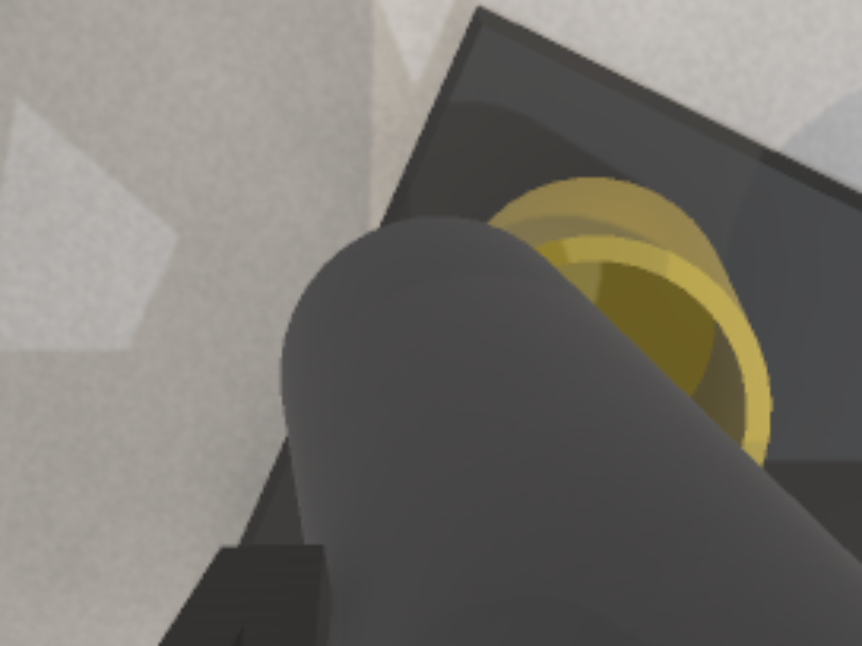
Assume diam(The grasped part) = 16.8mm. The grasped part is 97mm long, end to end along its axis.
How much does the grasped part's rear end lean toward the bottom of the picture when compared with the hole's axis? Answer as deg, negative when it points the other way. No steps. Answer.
0
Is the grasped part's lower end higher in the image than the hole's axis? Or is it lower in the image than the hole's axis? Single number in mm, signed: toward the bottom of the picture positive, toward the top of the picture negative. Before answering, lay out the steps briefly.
Tip at [435, 370], hole at [595, 414]
Gap along the axis ≈ 6.6 mm
Pushed straight in, it lands at [442, 350]
Its miss has a component of 63.5 px toward the top of the picture
Scale that way ≈ 17.61 px/mm
Offset = 63.5 / 17.61 = 3.6 mm
Answer: -3.6
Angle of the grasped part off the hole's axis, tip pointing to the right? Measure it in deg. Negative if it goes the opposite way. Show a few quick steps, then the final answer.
Tip at [435, 370]
50 mm back along its center line: [563, 618]
If it were straight, that would be at [356, 615]
The difference has a component of 206.6 px to the right
At about 29.2 px/mm, that's 206.6 / 29.2 = 7.1 mm
Its rear end leans asin(7.1 / 50) = 8° that way, so its tip points to the left
Answer: -8
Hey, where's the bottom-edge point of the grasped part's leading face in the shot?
[437, 486]
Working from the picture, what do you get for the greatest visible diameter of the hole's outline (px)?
303 px
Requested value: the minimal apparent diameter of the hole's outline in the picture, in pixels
298 px
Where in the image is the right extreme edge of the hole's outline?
[746, 414]
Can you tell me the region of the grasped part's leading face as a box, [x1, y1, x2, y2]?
[316, 250, 552, 486]
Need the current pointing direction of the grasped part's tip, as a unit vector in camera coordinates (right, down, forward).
[-0.14, -0.32, 0.94]
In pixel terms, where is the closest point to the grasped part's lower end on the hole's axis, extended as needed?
[596, 436]
